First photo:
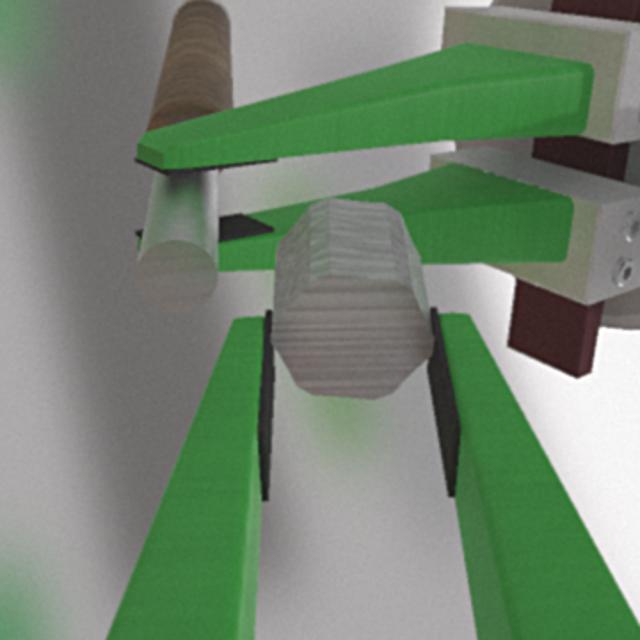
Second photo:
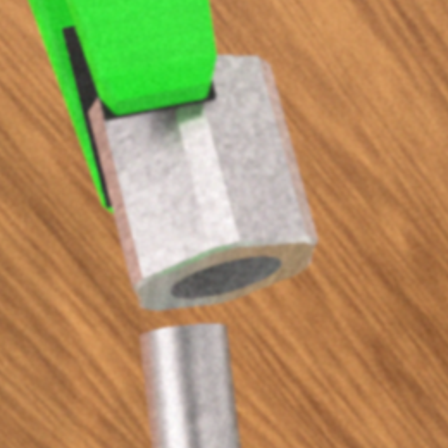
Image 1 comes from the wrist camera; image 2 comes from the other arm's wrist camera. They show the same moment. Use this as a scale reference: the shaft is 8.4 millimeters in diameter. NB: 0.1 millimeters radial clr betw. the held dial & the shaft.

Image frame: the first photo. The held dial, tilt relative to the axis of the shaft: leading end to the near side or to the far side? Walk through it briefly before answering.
If it were straight, the held dial would be seen about 27° from end-on
It's seen about 33° from end-on
Its rear end leans 33 - 27 = 6° to the far side, so its leading end points to the near side
Answer: near side

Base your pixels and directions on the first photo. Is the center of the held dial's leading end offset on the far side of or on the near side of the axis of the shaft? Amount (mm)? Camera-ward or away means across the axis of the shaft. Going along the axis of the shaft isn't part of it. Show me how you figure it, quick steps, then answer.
The first photo: leading end at (347, 256), shaft at (176, 276)
The second photo: leading end at (226, 278), shaft at (183, 332)
Let g be the gap along the axis, d the offset away from the first photo's camera, and s the offset to the right in the first photo
s ≈ 17.8 mm
In the first photo it looks -3.7 mm out along the axis: 0.45 g + 0.87 d - 0.18 s = -3.7
In the second photo it looks 3.6 mm out along the axis: 0.99 g + 0.02 d + 0.14 s = 3.6
Solving: g = 1.1 mm, d = -1.2 mm
Answer: near side, 1.2 mm
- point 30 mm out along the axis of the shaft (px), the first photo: (158, 458)
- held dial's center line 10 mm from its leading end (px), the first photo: (351, 313)
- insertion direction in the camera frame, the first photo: [-0.12, -0.41, 0.91]
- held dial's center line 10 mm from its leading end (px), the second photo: (193, 154)
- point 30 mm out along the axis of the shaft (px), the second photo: (148, 22)
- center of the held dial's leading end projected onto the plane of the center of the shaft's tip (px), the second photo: (227, 294)
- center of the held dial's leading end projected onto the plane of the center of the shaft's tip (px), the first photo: (346, 251)

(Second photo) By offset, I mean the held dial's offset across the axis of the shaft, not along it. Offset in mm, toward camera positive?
17.4 mm

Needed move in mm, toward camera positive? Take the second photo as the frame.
-17.4 mm
